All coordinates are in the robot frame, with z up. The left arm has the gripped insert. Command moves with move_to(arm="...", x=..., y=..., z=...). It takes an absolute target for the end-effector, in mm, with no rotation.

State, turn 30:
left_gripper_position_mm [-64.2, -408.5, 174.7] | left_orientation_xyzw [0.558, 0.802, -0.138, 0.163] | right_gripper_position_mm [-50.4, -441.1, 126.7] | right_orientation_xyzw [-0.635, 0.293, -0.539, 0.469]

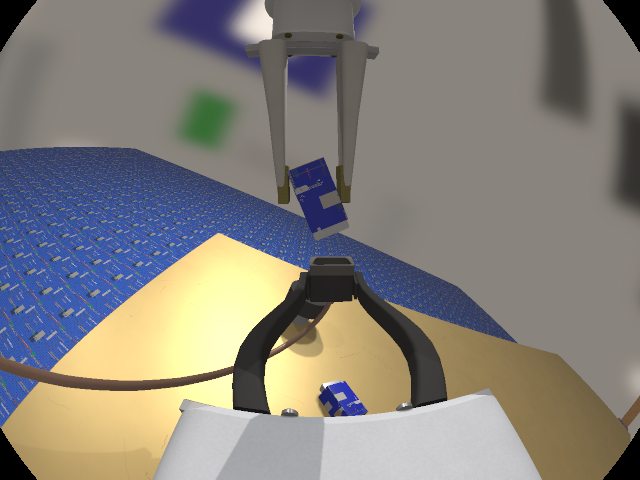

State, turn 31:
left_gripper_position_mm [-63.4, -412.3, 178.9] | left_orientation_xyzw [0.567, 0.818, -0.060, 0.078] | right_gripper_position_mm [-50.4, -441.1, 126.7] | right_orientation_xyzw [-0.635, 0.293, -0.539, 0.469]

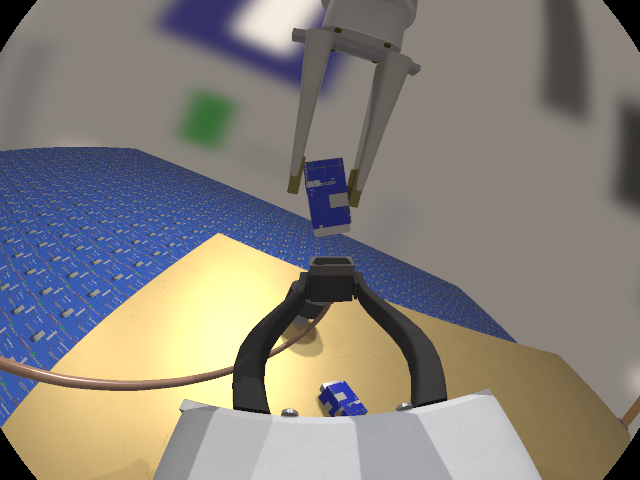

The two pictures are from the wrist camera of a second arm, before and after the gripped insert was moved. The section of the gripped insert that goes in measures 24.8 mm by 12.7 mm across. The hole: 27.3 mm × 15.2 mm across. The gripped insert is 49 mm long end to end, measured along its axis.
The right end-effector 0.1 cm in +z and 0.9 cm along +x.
move_to(arm="right", x=-41.4, y=-441.1, z=127.7)
